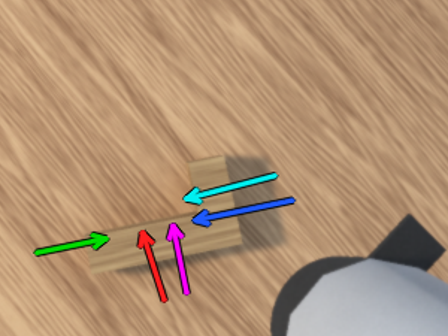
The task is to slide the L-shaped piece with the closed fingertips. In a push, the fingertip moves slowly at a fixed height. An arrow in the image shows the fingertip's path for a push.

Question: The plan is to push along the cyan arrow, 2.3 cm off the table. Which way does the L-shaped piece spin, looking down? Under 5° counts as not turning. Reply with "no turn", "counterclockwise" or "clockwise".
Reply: counterclockwise
